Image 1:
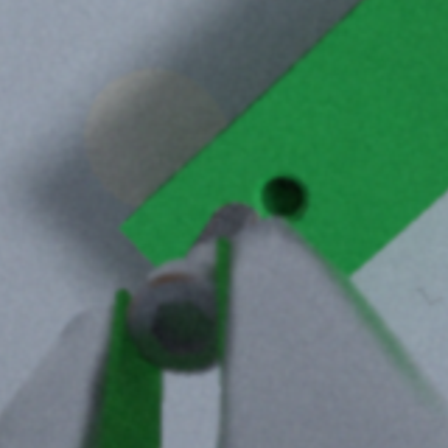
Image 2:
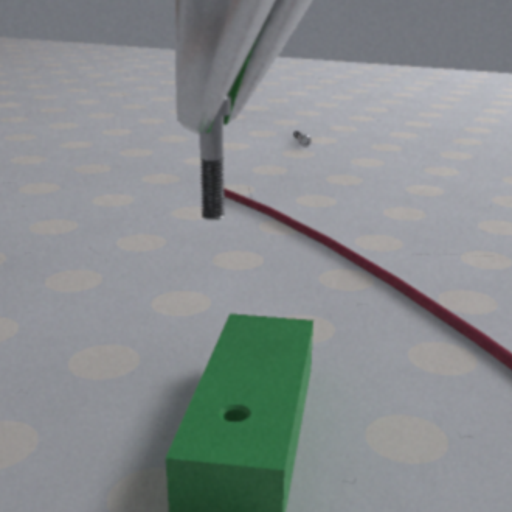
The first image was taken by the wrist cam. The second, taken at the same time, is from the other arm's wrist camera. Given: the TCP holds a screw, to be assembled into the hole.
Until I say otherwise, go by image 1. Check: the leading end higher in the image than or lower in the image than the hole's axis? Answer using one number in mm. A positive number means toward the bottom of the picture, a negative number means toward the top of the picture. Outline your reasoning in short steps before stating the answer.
Leading end at (237, 227), hole at (281, 198)
Gap along the axis ≈ 44.1 mm
Pushed straight in, it lands at (289, 130)
Its miss has a component of 68.3 px toward the top of the picture
Scale that way ≈ 7.55 px/mm
Offset = 68.3 / 7.55 = 9.0 mm
Answer: -9.0
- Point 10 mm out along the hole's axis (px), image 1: (271, 219)
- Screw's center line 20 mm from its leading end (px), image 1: (194, 303)
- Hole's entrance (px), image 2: (235, 413)
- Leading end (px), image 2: (213, 217)
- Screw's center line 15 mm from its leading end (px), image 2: (211, 144)
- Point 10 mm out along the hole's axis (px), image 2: (234, 375)
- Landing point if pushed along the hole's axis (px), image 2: (216, 394)

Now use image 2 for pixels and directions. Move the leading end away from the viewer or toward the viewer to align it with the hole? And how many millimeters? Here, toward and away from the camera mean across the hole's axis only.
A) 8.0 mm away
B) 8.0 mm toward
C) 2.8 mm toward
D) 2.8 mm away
B

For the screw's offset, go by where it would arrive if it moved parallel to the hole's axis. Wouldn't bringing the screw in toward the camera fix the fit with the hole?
Yes
